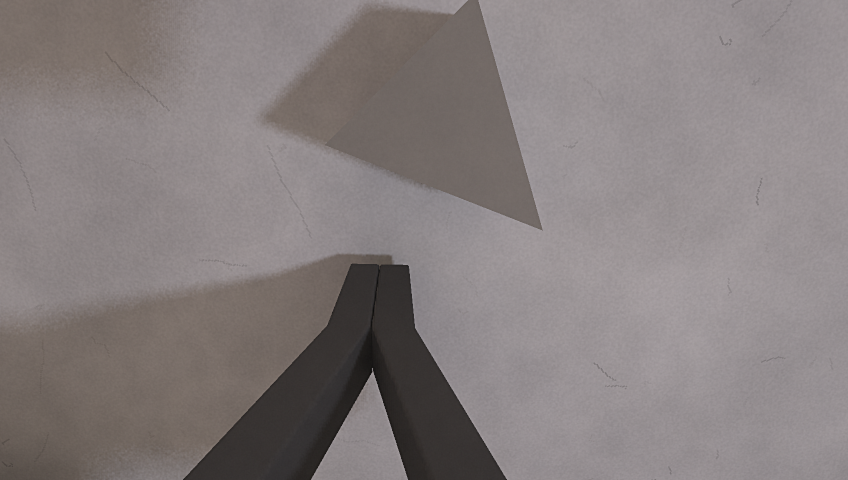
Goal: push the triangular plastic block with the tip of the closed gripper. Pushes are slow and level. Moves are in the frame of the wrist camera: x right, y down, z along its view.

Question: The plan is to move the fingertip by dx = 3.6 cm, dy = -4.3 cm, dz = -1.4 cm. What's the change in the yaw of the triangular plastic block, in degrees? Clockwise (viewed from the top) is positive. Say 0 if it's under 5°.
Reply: -60

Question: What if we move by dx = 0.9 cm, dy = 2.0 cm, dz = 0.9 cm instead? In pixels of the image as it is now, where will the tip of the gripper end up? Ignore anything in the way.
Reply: (418, 358)
